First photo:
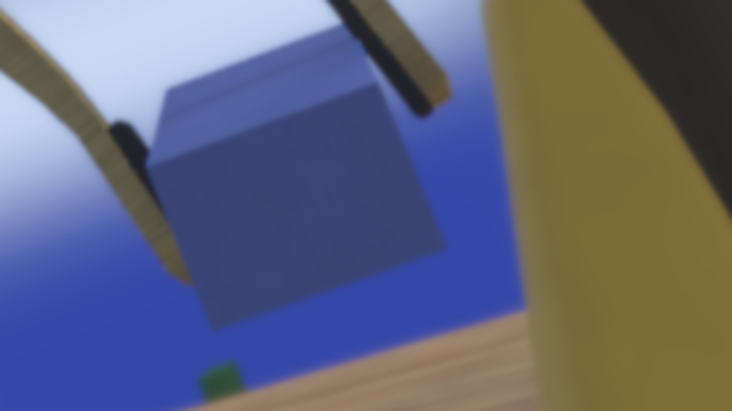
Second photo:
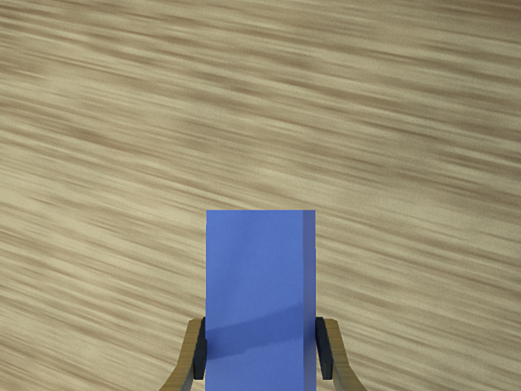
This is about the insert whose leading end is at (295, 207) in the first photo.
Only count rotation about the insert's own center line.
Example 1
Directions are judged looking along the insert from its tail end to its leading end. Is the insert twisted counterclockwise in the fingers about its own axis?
Yes
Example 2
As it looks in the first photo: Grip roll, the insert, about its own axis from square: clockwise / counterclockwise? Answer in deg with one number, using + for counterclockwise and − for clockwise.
-16.1
